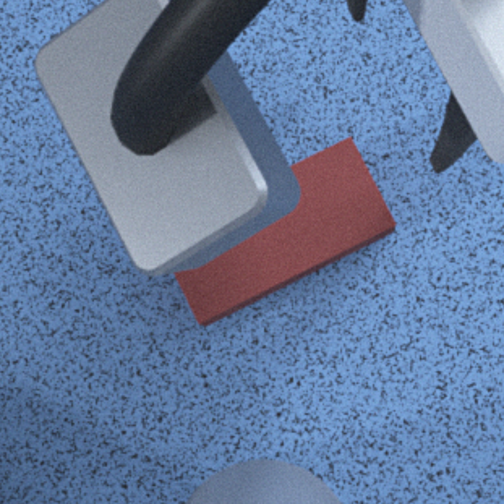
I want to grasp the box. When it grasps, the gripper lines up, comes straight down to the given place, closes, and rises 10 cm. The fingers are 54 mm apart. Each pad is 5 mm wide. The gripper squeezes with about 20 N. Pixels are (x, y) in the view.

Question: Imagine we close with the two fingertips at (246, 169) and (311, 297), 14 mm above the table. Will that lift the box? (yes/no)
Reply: yes
